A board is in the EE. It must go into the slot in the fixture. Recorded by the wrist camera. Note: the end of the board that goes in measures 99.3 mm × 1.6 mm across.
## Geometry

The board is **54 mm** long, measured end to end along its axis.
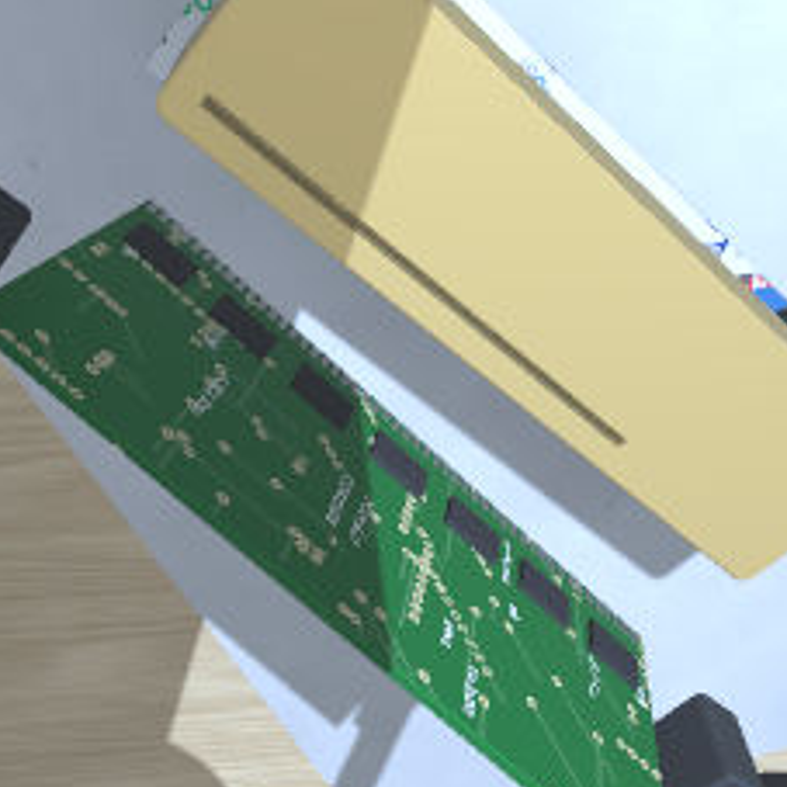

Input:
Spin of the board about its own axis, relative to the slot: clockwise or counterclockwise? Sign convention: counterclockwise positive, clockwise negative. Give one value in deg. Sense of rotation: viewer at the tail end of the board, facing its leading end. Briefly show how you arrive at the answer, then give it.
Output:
Across its leading end, its midline runs from (162, 215) to (627, 630)
Matched to the slot, that would run from (163, 213) to (625, 631)
So it's rolled about 0°
So: 0
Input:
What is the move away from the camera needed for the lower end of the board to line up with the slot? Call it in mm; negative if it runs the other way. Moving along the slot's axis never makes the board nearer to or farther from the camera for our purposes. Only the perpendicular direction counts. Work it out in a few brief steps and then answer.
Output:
Leading end at (406, 433), slot at (433, 290)
Gap along the axis ≈ 39.5 mm
Pushed straight in, it lands at (397, 316)
Its miss has a component of 20.9 px away from the camera
Scale that way ≈ 5.17 px/mm
Offset = 20.9 / 5.17 = 4.0 mm
So: -4.0
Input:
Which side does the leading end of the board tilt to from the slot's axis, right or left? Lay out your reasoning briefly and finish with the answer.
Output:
Leading end at (406, 433)
50 mm back along its center line: (350, 611)
If it were straight, that would be at (426, 671)
The difference has a component of 66.3 px left
At about 9.09 px/mm, that's 66.3 / 9.09 = 7.3 mm
Its tail end leans asin(7.3 / 50) = 8° that way, so its leading end points right
So: right
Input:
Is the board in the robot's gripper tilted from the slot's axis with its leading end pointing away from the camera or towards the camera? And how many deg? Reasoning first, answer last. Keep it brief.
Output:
Leading end at (406, 433)
50 mm back along its center line: (350, 611)
If it were straight, that would be at (426, 671)
The difference has a component of 59.4 px towards the camera
At about 6.74 px/mm, that's 59.4 / 6.74 = 8.8 mm
Its tail end leans asin(8.8 / 50) = 10° that way, so its leading end points away from the camera
So: away, 10°
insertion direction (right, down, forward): [0.00, -0.58, 0.82]
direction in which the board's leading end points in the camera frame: [0.17, -0.44, 0.88]
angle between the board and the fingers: 13°
